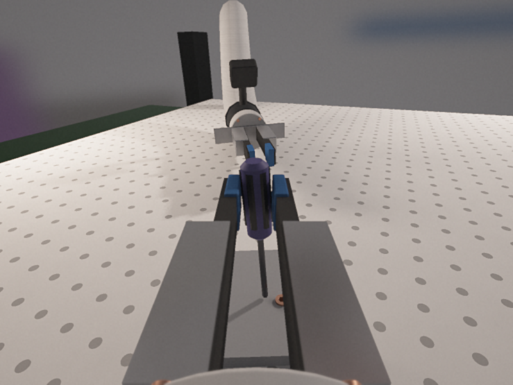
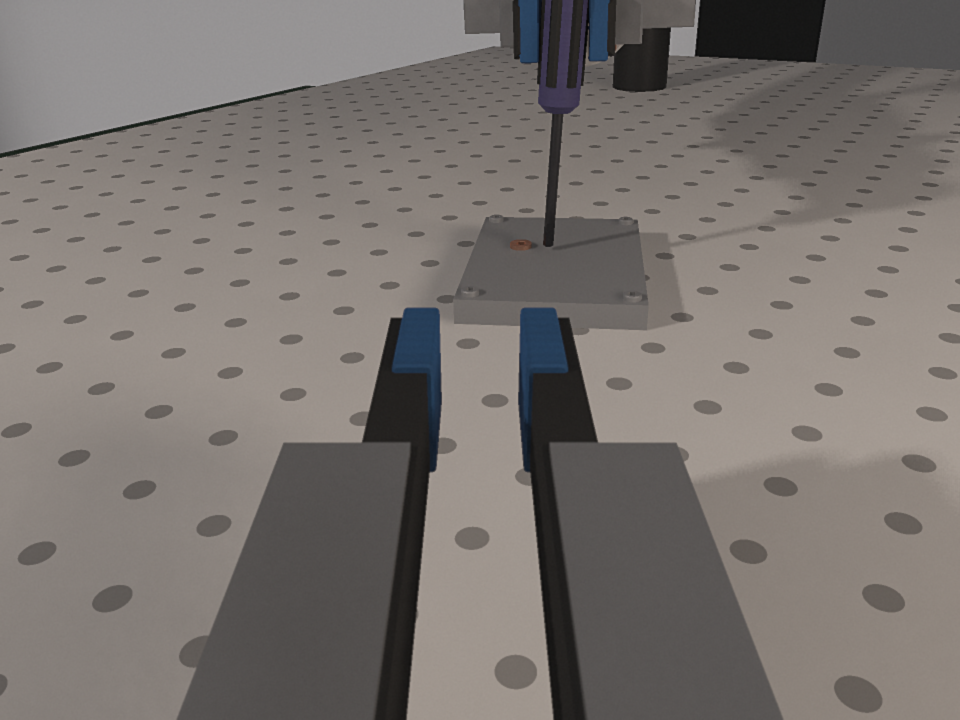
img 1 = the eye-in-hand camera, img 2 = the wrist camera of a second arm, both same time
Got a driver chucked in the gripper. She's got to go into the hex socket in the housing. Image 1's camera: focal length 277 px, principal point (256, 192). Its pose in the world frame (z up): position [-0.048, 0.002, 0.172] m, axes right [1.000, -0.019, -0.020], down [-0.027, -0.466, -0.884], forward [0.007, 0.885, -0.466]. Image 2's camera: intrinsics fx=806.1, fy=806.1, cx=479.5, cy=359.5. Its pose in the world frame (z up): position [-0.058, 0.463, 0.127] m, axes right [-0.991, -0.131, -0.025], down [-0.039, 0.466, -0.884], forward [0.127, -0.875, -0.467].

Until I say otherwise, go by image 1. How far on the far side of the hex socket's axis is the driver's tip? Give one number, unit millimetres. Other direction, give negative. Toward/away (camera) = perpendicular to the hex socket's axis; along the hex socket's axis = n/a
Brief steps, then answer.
Image 1: bottom at (265, 295), hex socket at (281, 299)
Image 2: bottom at (548, 245), hex socket at (520, 242)
Let g be the gap along the axis, d the offset away from image 1's camera, and s the offset to the right in image 1
s ≈ -11.9 mm
In image 1 it looks 1.6 mm out along the axis: 0.66 g + 0.75 d + 0.03 s = 1.6
In image 2 it looks -1.2 mm out along the axis: 0.94 g - 0.33 d + 0.06 s = -1.2
Solving: g = 0.3 mm, d = 2.3 mm
So: 2.3
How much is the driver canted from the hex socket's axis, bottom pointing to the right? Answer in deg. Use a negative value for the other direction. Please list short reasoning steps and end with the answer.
Bottom at (265, 295)
50 mm back along its center line: (260, 240)
If it were straight, that would be at (264, 240)
The difference has a component of 4.2 px to the left
At about 1.56 px/mm, that's 4.2 / 1.56 = 2.7 mm
Its top leans asin(2.7 / 50) = 3° that way, so its bottom points to the right
So: 3
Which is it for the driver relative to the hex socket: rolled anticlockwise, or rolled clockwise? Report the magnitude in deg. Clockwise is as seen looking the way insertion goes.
Can't tell exactly from this view: somewhere between 20° clockwise and 28° anticlockwise. A closer look or another angle would help.
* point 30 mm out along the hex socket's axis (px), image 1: (282, 267)
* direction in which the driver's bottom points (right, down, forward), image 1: [0.07, 0.88, 0.47]
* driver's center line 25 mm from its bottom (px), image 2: (552, 186)
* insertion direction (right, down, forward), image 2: [0.02, 0.88, 0.47]
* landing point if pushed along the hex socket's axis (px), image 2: (548, 246)
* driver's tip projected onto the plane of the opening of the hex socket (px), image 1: (265, 296)
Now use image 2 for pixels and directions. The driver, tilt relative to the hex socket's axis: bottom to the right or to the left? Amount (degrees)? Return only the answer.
3° left
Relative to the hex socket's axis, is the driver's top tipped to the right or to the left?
right
